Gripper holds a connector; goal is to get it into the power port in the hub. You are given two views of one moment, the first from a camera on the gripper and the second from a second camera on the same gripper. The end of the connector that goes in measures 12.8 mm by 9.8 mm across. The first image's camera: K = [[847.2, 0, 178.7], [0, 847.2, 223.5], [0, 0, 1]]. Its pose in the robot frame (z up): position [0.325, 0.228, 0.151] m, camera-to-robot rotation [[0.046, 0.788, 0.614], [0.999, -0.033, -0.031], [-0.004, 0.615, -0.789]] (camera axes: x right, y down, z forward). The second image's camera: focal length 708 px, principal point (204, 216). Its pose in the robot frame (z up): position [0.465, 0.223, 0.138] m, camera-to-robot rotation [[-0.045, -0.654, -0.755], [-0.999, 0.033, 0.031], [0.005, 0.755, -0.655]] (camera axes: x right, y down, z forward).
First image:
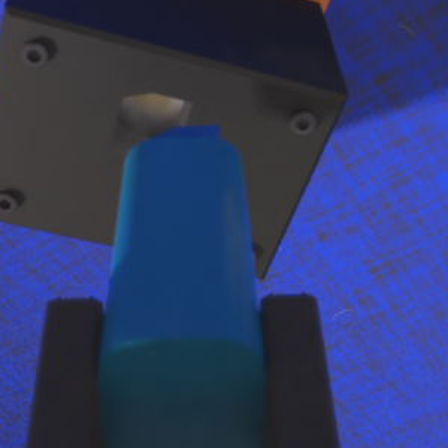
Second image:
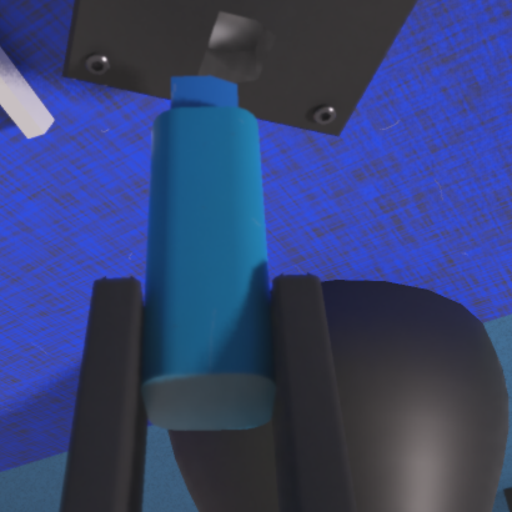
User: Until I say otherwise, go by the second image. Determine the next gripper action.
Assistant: Tilt the connector's tail end 6° toward the viewer, pivoting on its tip. Roll it 17° clockwise, as seen from its tail end. Shift the connector 6 mm to the right and 1 mm toward the viewer. Then push it straight in.
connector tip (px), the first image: (184, 166)
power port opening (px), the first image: (148, 131)
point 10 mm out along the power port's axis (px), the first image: (146, 167)
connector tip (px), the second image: (205, 104)
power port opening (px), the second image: (237, 51)
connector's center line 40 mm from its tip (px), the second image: (208, 337)
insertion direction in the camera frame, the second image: [0.00, -0.76, 0.66]
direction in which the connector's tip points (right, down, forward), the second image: [-0.01, -0.82, 0.58]
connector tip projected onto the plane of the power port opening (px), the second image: (204, 59)
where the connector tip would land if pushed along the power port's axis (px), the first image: (184, 123)

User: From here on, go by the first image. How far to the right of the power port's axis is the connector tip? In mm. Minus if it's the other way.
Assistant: 5

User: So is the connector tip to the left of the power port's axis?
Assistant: no
